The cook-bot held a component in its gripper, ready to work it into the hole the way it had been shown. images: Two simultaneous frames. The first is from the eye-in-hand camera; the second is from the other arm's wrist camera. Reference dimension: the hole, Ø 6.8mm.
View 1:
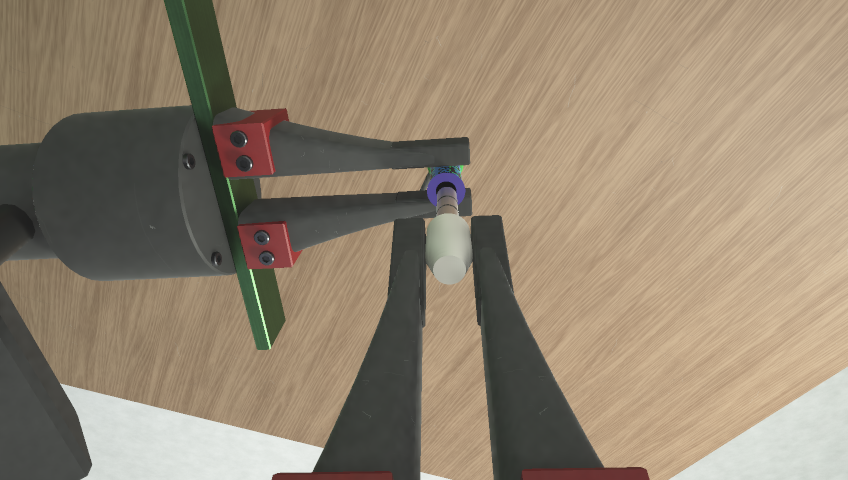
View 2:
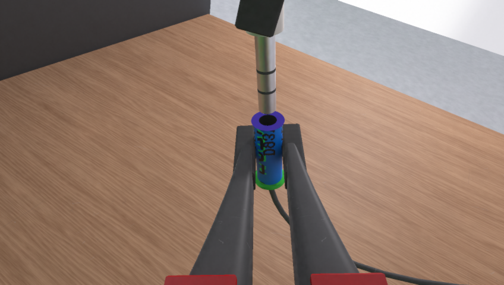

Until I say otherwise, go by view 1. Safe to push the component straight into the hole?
Yes. It's lined up and straight, so guide it straight in.
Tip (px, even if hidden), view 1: [446, 195]
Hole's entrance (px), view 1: [446, 191]
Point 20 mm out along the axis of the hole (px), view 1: [446, 213]
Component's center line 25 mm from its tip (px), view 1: [447, 226]
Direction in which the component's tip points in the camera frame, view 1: [0.02, -0.42, 0.91]
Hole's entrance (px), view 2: [267, 120]
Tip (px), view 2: [267, 110]
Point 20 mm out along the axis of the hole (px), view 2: [266, 72]
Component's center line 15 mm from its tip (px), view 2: [266, 74]
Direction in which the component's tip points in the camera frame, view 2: [0.06, 0.74, 0.67]
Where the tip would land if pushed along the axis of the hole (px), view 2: [267, 119]
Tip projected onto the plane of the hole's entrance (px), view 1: [446, 191]

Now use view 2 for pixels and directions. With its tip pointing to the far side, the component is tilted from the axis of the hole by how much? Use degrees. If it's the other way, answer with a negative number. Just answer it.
0
